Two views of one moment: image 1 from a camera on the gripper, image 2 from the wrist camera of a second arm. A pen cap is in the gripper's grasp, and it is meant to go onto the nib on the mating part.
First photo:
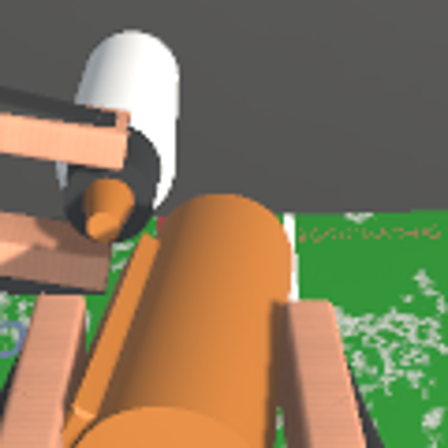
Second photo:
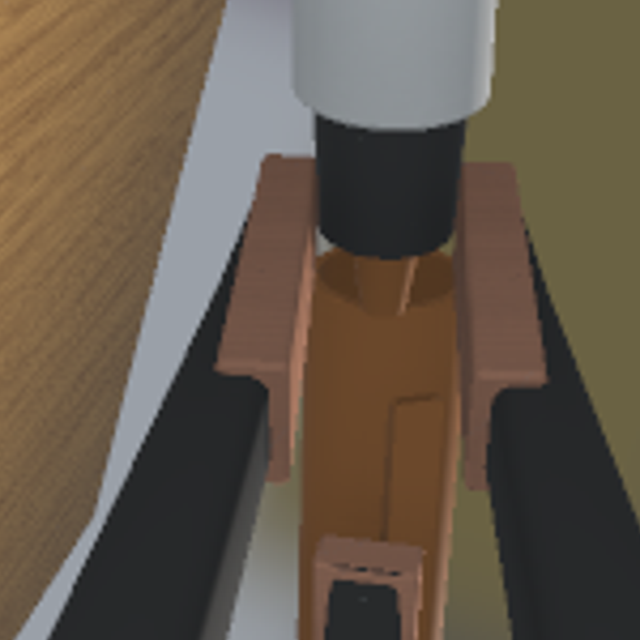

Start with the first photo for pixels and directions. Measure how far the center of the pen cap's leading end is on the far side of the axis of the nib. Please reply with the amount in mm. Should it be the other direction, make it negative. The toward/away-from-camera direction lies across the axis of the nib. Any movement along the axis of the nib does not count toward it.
0.8
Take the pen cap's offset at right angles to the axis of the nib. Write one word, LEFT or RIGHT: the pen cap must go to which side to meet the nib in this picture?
LEFT
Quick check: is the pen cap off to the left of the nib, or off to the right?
It's off to the right.
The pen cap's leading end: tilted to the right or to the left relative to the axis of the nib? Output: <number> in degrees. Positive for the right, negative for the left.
6.6
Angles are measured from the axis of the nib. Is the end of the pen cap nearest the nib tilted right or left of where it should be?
right
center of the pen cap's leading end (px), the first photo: (222, 258)
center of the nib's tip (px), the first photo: (103, 227)
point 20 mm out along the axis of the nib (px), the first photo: (92, 287)
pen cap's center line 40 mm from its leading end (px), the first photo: (188, 404)
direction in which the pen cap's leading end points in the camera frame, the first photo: [0.14, -0.23, 0.96]
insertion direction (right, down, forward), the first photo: [0.02, -0.24, 0.97]
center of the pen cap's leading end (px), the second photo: (389, 273)
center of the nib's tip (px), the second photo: (383, 306)
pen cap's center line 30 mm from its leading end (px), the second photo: (378, 479)
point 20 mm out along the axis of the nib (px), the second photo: (376, 450)
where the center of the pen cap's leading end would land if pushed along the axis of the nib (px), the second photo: (391, 227)
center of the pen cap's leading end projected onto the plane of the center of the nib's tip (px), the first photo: (221, 240)
